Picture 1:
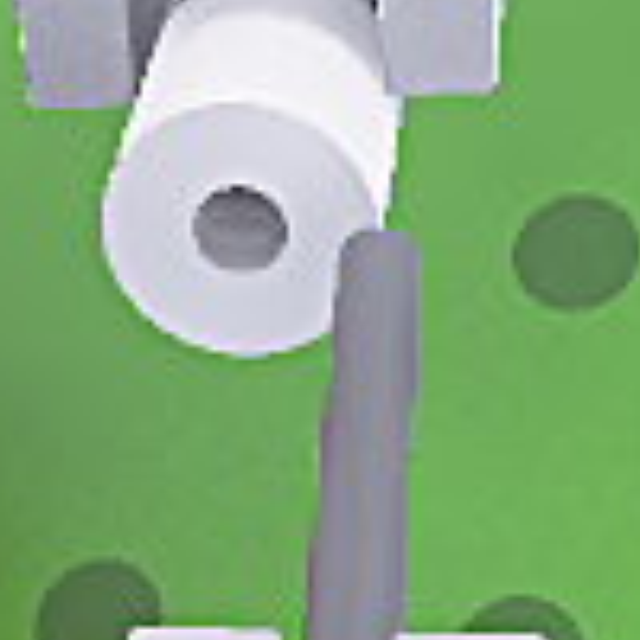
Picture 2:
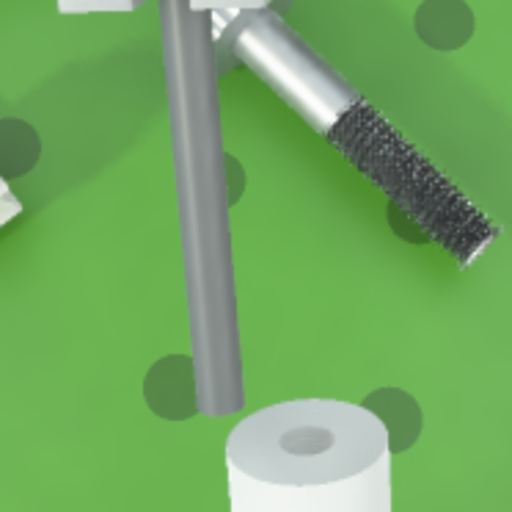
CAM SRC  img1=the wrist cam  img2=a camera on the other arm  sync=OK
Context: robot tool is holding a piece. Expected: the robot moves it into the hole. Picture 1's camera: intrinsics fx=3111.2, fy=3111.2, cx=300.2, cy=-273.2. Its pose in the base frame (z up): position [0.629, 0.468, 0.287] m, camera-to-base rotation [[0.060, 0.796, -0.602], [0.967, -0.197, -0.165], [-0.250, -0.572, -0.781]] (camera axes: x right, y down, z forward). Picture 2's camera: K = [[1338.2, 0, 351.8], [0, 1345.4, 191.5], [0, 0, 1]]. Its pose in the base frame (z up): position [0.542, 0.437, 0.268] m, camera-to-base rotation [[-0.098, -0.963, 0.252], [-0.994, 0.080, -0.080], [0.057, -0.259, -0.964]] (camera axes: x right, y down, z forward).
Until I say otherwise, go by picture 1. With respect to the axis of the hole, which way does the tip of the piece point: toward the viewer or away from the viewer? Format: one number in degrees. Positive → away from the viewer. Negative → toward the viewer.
-6
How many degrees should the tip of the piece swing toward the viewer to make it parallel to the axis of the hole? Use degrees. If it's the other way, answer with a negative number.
-6
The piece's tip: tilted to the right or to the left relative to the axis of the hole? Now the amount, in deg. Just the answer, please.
Left, 3 degrees
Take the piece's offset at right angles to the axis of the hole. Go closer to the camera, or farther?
Farther.
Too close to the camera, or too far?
Too close.
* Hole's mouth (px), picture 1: [240, 230]
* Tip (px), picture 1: [379, 261]
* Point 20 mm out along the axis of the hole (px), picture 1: [190, 428]
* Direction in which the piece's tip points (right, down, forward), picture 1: [0.07, -0.41, 0.91]
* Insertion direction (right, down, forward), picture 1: [0.10, -0.31, 0.95]
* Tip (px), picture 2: [221, 406]
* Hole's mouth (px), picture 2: [307, 440]
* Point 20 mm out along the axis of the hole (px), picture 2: [293, 237]
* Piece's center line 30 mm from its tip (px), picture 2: [191, 77]
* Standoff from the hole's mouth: 3.5 mm
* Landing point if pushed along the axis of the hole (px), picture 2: [224, 439]
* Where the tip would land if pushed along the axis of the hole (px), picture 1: [384, 230]
